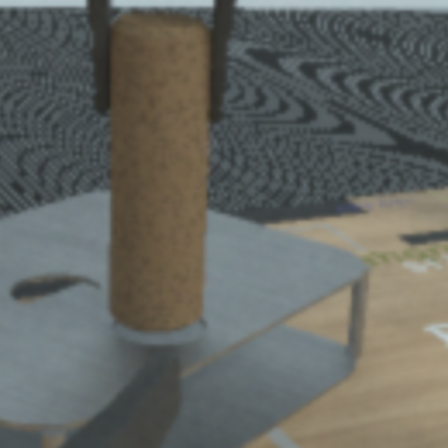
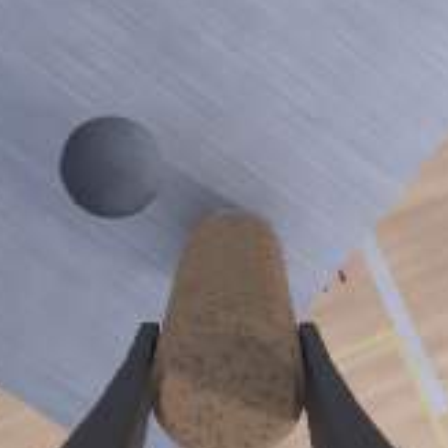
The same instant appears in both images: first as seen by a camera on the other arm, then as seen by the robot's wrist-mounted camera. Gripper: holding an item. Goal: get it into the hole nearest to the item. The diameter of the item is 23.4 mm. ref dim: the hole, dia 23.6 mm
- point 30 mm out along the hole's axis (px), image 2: x=237, y=295

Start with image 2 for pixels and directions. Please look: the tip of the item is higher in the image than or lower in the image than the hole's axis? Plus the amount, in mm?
0 mm

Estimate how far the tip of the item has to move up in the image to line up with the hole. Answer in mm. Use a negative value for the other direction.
0
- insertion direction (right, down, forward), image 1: [-0.12, 0.94, 0.33]
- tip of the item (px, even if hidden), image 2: x=232, y=260
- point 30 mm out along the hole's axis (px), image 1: x=163, y=216

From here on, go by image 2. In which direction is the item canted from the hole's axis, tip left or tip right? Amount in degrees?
1 degree right
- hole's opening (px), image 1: x=160, y=325
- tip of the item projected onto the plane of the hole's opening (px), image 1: x=156, y=325
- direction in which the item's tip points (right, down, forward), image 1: [-0.11, 0.93, 0.34]
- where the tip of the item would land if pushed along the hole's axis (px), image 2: x=232, y=258
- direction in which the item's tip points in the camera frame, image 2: [0.00, -0.23, 0.97]
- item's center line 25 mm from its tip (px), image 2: x=231, y=291
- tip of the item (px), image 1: x=156, y=317
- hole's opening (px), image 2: x=236, y=258
